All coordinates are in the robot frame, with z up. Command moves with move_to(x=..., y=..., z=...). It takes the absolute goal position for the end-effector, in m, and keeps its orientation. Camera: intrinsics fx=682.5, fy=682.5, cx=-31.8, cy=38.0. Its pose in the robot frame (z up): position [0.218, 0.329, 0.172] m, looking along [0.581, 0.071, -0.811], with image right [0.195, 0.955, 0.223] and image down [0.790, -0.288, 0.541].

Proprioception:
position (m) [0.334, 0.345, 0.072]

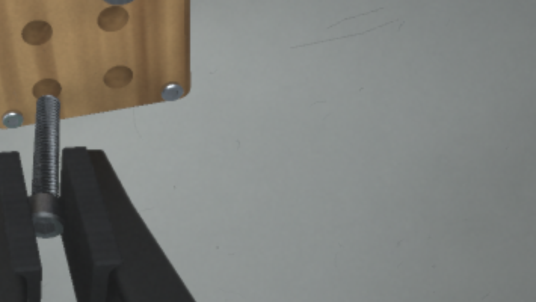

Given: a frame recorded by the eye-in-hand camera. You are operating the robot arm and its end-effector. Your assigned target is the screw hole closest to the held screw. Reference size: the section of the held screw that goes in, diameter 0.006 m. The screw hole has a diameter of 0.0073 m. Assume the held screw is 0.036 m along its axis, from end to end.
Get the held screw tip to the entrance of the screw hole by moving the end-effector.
move_to(x=0.332, y=0.346, z=0.069)
